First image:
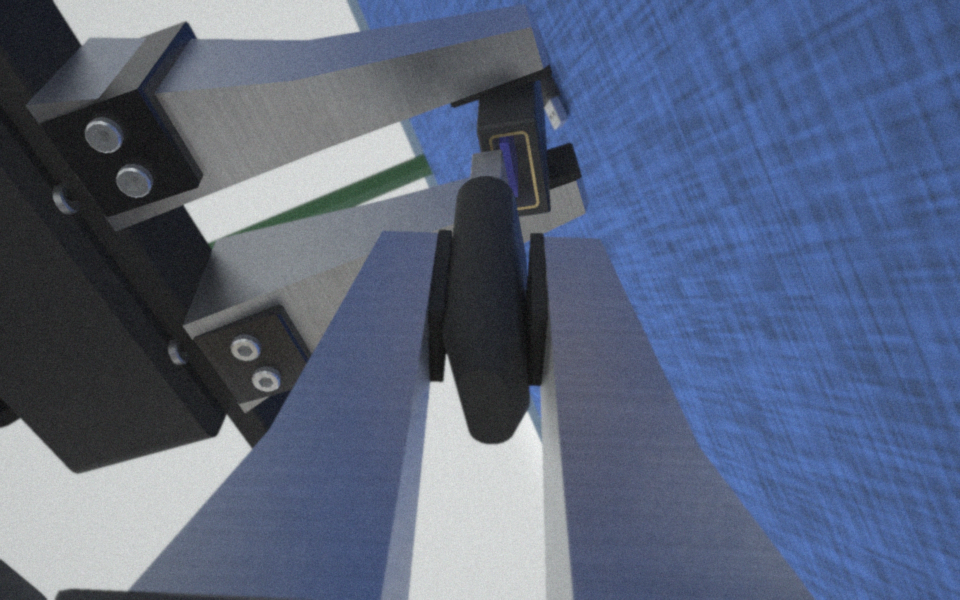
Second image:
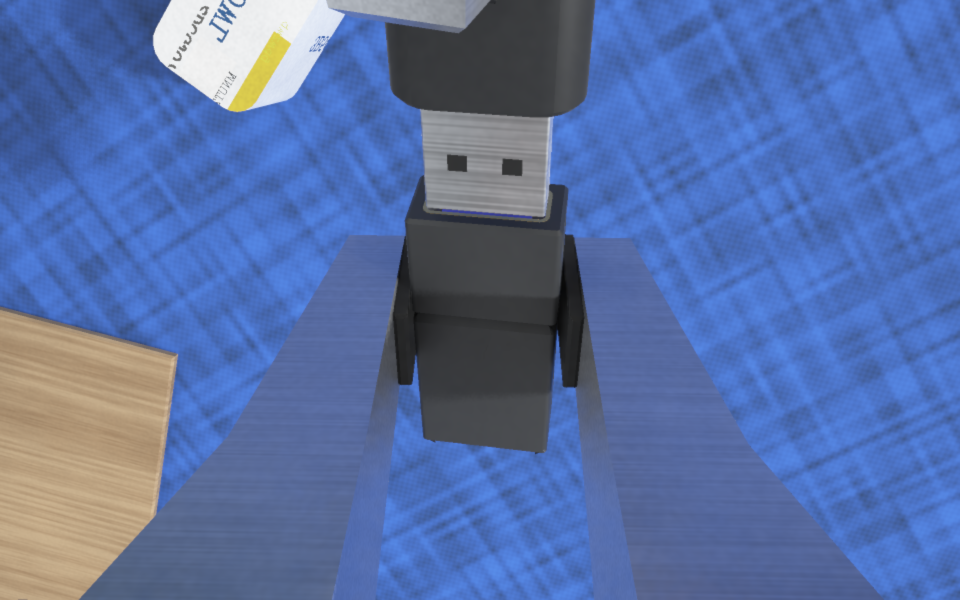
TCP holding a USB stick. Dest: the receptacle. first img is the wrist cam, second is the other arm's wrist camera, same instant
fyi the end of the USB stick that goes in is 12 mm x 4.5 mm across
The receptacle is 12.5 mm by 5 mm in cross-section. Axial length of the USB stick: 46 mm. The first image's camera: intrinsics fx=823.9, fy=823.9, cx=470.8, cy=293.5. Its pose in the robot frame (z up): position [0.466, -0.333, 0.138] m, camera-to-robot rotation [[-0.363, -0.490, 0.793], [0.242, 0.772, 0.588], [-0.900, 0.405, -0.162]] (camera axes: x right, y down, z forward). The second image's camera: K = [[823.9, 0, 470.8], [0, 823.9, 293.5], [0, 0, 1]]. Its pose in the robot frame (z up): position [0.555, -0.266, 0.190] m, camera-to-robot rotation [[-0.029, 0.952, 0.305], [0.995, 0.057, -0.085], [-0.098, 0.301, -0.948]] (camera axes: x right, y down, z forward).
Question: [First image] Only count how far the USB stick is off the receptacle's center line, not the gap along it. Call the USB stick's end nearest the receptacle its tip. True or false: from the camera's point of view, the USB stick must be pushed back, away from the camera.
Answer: False
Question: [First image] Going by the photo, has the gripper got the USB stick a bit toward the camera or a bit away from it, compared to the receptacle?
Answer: A bit away from the camera, 1.0 mm.
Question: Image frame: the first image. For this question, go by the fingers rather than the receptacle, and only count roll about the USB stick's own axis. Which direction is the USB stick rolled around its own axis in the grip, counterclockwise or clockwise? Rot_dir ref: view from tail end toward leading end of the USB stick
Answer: Counterclockwise
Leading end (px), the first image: [494, 185]
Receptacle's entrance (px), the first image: [514, 172]
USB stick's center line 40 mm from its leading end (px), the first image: [487, 367]
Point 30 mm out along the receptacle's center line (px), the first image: [514, 293]
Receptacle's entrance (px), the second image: [488, 201]
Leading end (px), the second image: [487, 200]
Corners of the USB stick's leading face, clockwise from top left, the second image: [433, 183], [548, 192], [545, 218], [425, 209]
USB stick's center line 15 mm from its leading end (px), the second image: [487, 63]
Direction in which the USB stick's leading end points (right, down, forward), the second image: [0.01, 0.74, 0.67]
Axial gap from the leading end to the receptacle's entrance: 2.4 mm
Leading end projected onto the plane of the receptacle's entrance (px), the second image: [487, 219]
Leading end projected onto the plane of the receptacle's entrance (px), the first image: [494, 177]
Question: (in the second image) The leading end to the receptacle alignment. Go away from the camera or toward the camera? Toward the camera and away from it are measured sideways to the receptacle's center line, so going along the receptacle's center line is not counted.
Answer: Away
